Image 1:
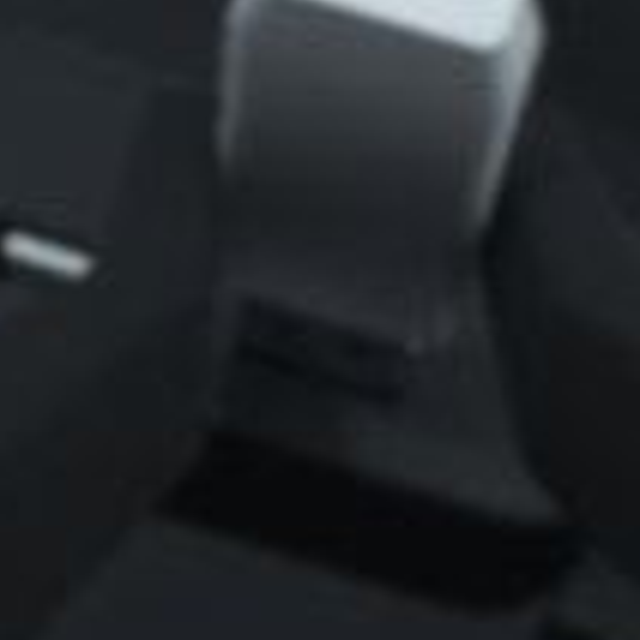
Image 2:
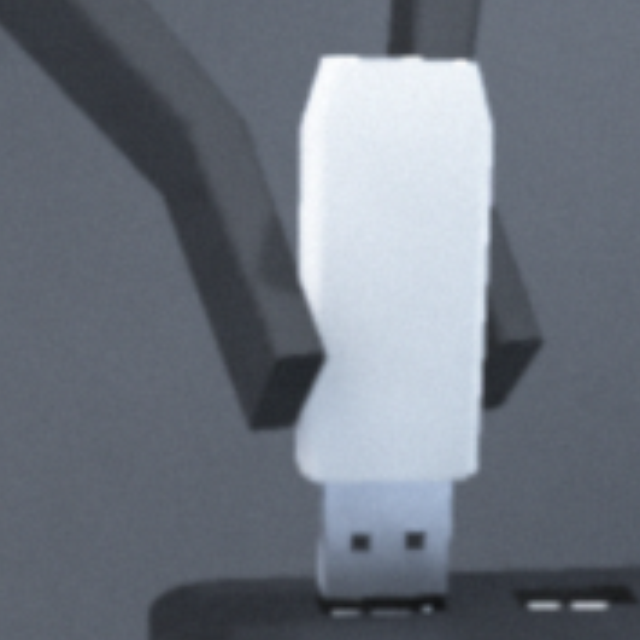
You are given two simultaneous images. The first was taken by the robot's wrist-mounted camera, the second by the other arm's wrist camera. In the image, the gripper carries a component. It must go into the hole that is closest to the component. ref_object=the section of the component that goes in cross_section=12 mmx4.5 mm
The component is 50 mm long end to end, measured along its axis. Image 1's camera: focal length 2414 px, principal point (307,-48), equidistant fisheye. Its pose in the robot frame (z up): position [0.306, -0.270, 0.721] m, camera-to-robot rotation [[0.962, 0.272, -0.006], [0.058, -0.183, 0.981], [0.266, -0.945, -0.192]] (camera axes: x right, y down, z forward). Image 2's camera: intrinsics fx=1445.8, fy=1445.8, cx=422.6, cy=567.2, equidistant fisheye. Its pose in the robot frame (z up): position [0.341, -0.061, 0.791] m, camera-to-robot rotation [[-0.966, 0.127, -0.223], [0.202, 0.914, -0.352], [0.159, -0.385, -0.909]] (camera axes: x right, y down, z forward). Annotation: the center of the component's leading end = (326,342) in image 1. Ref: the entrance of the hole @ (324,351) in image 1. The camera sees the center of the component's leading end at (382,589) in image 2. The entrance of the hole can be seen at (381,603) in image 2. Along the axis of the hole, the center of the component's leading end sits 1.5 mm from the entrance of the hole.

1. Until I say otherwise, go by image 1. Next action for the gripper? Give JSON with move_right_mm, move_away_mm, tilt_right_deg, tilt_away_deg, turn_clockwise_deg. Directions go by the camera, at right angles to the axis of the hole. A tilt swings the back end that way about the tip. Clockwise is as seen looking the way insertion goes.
{"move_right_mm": 0.0, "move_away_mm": 0.0, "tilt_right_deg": 0, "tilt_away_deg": 0, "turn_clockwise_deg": 0}
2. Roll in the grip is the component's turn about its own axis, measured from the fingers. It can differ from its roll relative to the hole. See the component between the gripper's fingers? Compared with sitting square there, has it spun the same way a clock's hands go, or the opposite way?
It has spun the same way as a clock's hands, by 16°.
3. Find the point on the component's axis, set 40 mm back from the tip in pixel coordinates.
(378,64)
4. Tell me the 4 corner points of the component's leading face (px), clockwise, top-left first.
(255,290), (416,340), (398,395), (235,344)
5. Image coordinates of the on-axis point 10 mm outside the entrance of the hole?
(335,293)
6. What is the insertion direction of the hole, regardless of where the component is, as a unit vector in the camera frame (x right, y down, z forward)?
[-0.07, 0.54, 0.84]
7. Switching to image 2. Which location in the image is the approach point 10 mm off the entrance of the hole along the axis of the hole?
(384,505)
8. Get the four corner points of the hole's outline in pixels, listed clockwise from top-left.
(315,595), (439,591), (449,610), (321,615)
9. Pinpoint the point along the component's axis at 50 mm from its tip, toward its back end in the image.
(399,60)
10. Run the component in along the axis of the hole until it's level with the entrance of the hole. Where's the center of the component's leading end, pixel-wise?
(382,603)
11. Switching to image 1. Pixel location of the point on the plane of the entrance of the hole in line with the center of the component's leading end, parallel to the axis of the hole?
(324,350)
